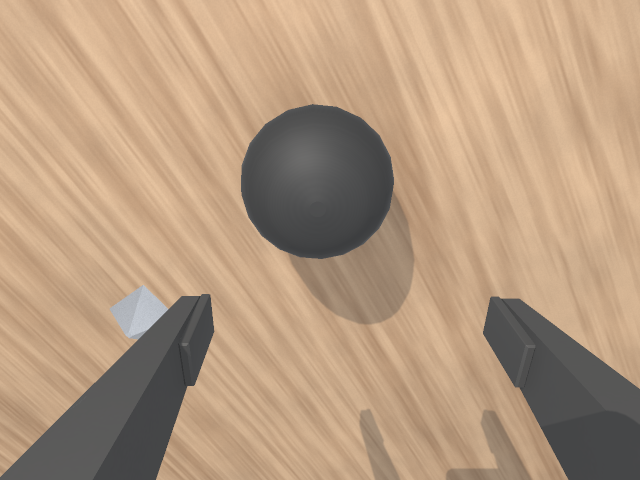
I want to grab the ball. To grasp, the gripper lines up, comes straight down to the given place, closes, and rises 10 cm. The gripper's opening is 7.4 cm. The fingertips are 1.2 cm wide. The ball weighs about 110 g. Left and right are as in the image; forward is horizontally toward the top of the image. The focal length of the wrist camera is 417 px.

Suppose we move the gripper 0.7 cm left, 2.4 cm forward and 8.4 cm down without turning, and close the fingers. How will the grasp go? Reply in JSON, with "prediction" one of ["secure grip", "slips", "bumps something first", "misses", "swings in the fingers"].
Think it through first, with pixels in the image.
Open fingertips: (235, 154) and (406, 156)
Their height above the table: 4.2 cm
Way in: clear.
The fingers overlap it by 2.6 cm from their tips.
Width at the pads: 6.4 cm
Once gripped, the pads press on it about 20° from head-on.
Weight: about 110 g
Center of mass: (317, 183), 1.5 cm horizontally from the middle of where it's gripped
The pads can hold that.
Answer: {"prediction": "secure grip"}

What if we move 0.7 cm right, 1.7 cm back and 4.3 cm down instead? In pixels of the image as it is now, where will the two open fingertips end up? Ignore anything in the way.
(260, 285) and (453, 287)

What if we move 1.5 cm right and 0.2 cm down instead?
(268, 308) and (536, 310)
